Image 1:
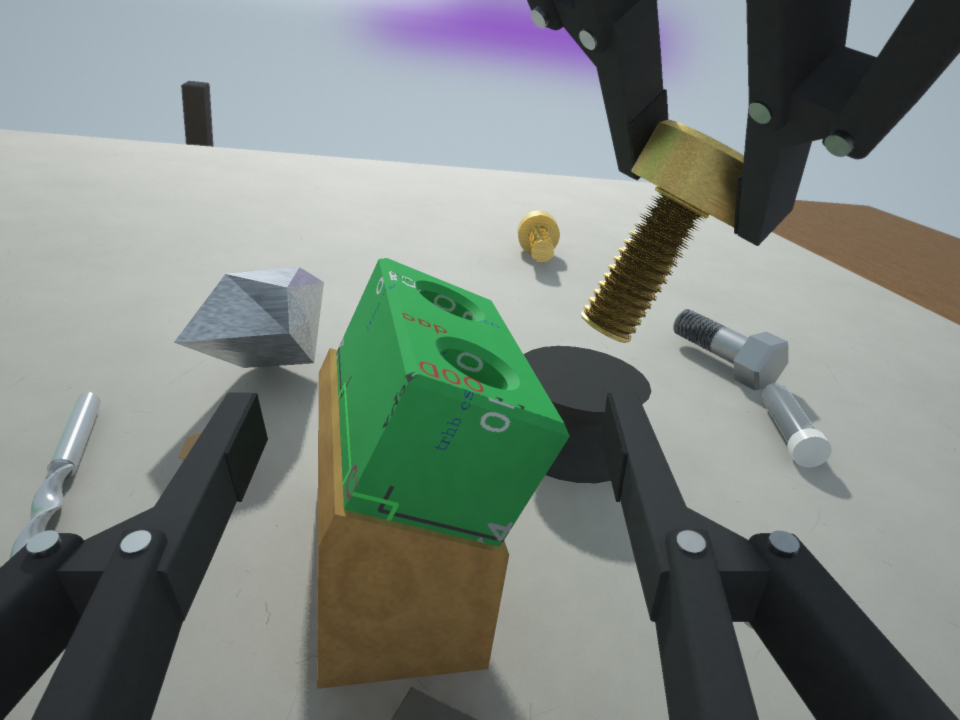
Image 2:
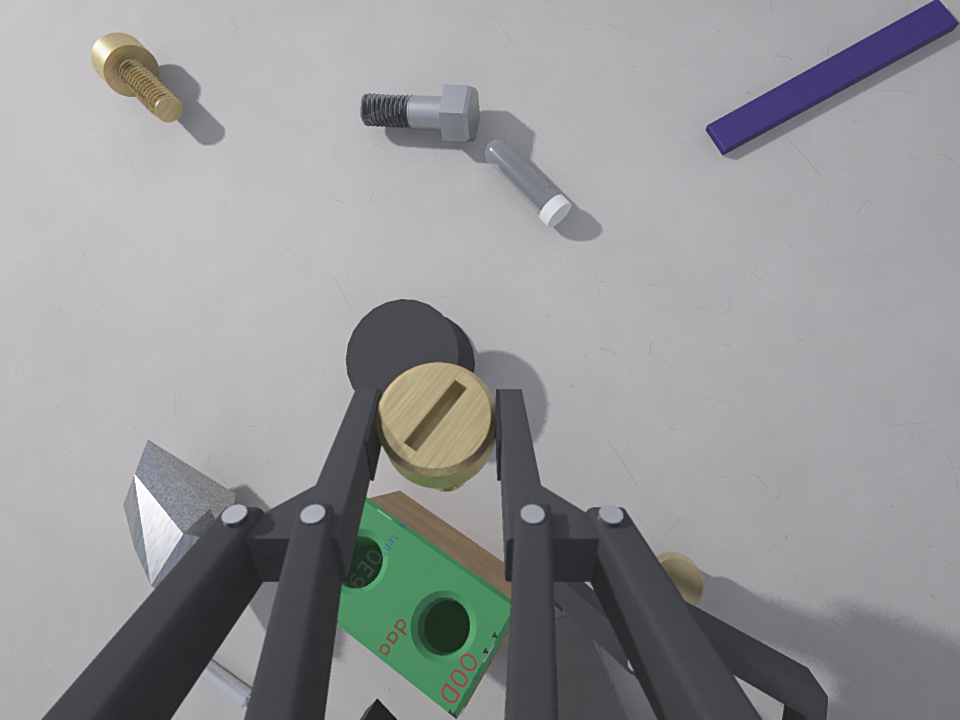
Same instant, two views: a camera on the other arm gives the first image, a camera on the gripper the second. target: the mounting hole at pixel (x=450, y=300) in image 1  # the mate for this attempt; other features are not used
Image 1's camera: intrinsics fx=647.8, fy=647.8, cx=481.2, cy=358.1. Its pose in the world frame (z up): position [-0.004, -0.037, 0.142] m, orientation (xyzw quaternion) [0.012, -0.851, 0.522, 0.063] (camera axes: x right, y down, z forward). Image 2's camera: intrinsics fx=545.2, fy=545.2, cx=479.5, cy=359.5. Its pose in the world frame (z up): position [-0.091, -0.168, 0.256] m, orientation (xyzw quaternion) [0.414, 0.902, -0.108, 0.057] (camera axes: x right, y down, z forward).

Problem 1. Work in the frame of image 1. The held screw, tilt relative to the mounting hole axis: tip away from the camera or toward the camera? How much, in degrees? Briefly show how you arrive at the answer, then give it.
If it were straight, the held screw would be seen about 78° from end-on
It's seen about 78° from end-on
Its tail end leans 78 - 78 = 0°
Answer: 0°
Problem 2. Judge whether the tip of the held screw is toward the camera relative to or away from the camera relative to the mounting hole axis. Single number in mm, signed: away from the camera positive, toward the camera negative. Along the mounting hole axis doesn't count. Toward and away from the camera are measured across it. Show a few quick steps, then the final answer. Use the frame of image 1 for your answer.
Image 1: tip at [604, 328], mounting hole at [450, 300]
Image 2: tip at [446, 469], mounting hole at [356, 560]
Let g be the gap along the axis, d the offset away from image 1's camera, and s the offset to the right in image 1
s ≈ 40.2 mm
In image 1 it looks 12.4 mm out along the axis: 0.96 g + 0.28 d - 0.03 s = 12.4
In image 2 it looks -12.3 mm out along the axis: 0.23 g + 0.8 d - 0.55 s = -12.3
Solving: g = 11.6 mm, d = 8.9 mm
Answer: 8.9
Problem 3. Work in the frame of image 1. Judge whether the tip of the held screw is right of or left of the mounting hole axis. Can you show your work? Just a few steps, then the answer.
Tip at [604, 328], mounting hole at [450, 300]
Gap along the axis ≈ 11.8 mm
Pushed straight in, it lands at [582, 363]
Its miss has a component of 146.4 px right
Scale that way ≈ 3.65 px/mm
Offset = 146.4 / 3.65 = 40.1 mm
Answer: right
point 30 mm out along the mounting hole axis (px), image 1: [501, 198]
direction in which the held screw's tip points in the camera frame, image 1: [-0.45, 0.83, 0.34]
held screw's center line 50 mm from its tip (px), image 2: [437, 419]
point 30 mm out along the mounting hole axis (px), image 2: [334, 549]
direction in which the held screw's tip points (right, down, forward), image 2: [0.00, 0.44, 0.90]
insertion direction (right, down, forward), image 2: [0.00, 0.44, 0.90]
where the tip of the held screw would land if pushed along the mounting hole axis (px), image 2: [448, 478]
